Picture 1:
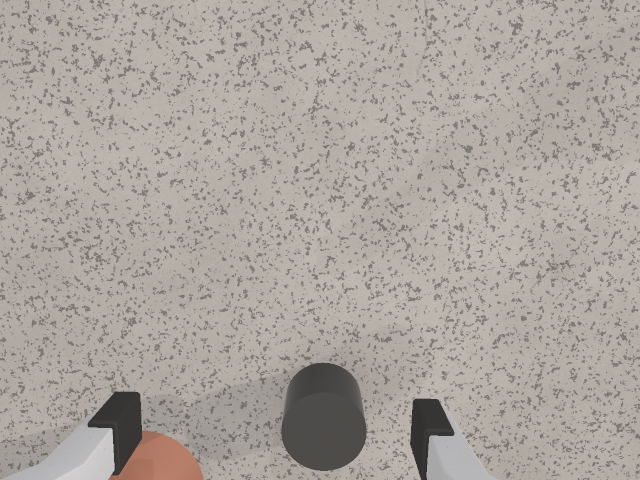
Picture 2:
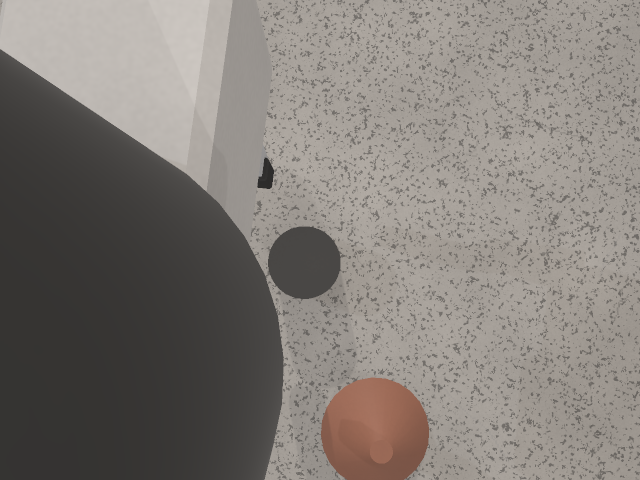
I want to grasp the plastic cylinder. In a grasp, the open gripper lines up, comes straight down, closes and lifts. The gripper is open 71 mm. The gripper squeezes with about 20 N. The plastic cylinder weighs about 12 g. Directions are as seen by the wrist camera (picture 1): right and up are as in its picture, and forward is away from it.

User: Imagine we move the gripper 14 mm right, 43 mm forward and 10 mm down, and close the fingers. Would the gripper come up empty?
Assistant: No

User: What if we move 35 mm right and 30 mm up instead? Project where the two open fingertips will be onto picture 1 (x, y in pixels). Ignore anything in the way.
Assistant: (275, 301) and (544, 308)

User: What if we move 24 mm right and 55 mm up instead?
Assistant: (232, 207) and (501, 213)

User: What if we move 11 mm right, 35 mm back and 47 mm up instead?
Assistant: (134, 237) and (505, 246)

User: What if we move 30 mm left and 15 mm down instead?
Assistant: (27, 471) and (296, 477)
